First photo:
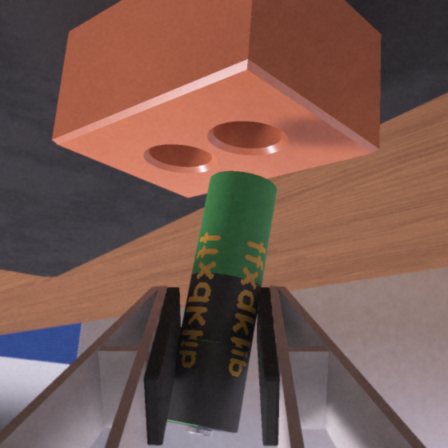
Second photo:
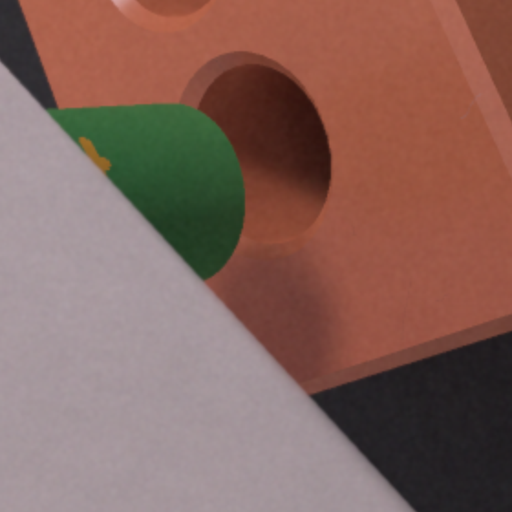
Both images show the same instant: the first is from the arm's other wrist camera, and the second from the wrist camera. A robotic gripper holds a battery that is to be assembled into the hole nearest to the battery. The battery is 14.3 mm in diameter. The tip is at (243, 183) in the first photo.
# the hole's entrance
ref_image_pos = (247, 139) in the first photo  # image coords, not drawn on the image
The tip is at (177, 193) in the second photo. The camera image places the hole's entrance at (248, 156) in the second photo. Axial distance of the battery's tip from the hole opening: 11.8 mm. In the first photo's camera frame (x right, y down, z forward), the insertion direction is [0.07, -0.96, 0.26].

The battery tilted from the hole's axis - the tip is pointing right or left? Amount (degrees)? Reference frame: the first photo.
5.7° right
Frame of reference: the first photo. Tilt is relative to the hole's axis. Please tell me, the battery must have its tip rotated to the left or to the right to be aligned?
To the left.
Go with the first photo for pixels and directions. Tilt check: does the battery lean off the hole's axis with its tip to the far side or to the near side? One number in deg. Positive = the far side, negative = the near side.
0.6
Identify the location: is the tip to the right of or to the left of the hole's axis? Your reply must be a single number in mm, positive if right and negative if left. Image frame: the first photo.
0
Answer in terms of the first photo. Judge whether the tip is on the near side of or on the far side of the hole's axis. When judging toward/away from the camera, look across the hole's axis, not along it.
Near side
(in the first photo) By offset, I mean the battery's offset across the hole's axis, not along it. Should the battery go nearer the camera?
No
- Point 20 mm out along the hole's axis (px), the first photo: (241, 226)
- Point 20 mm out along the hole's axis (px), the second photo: (67, 193)
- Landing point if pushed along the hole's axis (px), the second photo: (281, 170)
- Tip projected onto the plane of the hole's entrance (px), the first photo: (247, 132)
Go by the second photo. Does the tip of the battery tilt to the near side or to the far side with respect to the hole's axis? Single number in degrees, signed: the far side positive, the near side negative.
3.4
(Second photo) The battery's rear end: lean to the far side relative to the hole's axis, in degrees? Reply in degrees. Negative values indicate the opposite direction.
-3.4
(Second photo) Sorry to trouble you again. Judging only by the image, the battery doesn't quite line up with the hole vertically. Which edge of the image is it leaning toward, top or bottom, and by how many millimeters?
Bottom, 2 mm
